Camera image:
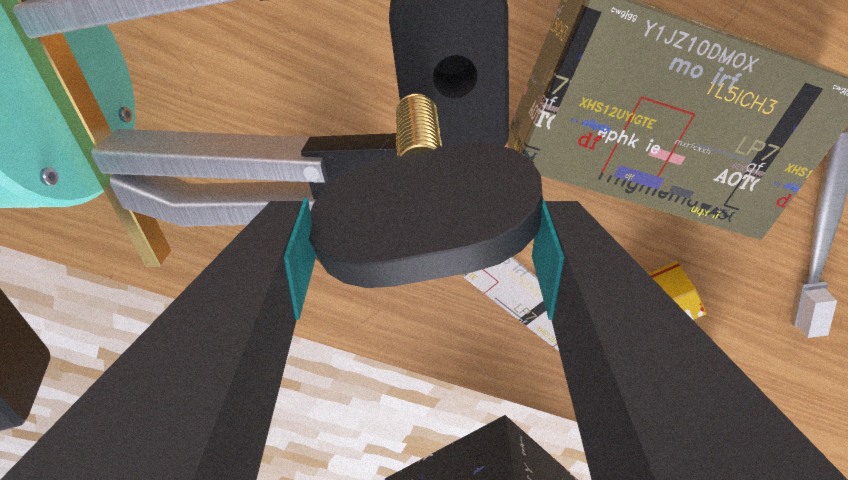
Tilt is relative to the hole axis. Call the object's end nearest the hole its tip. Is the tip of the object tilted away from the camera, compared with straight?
No
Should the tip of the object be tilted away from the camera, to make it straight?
Yes
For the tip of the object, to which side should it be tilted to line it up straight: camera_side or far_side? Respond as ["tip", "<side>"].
["tip", "far_side"]
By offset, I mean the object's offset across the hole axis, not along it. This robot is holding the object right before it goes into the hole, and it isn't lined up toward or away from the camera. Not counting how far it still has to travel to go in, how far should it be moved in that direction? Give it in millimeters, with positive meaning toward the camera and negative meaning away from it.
+6 mm
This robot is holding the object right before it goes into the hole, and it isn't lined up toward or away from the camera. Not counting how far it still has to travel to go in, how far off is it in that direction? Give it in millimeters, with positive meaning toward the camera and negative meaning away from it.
-6 mm
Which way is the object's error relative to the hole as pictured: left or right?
Left
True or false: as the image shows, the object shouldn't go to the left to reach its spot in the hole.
True
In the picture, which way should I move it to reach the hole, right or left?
right
